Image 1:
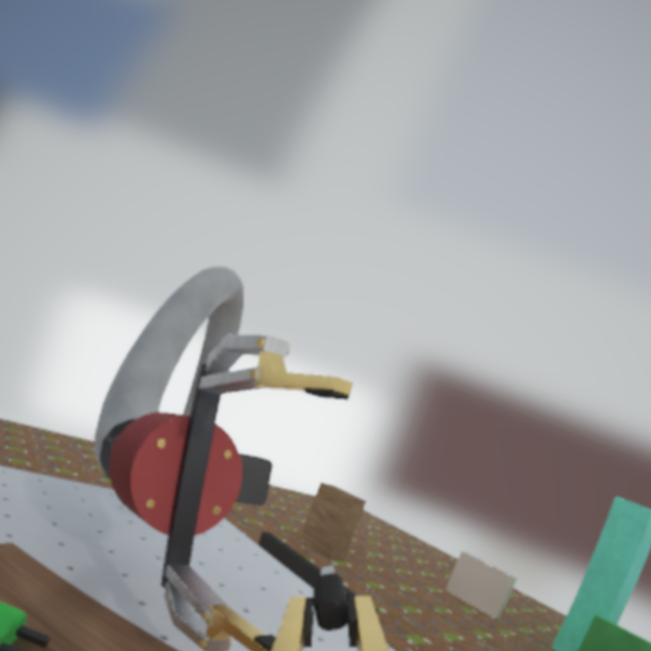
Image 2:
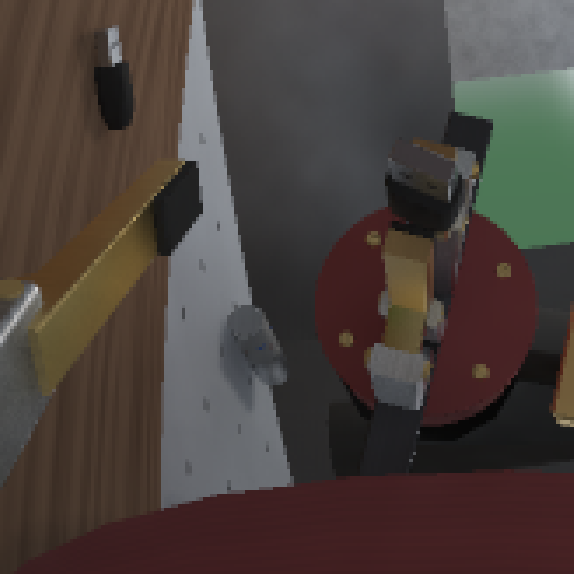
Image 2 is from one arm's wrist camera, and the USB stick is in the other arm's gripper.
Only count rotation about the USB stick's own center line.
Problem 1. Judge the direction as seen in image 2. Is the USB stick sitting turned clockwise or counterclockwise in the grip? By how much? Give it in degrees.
clockwise, 10°

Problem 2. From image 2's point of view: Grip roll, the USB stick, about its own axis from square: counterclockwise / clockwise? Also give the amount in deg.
clockwise, 10°

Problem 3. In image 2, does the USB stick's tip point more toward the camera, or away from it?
toward

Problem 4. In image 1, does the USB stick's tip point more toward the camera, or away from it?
away

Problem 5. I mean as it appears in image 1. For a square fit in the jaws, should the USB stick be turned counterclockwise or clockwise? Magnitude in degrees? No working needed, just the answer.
clockwise, 10°
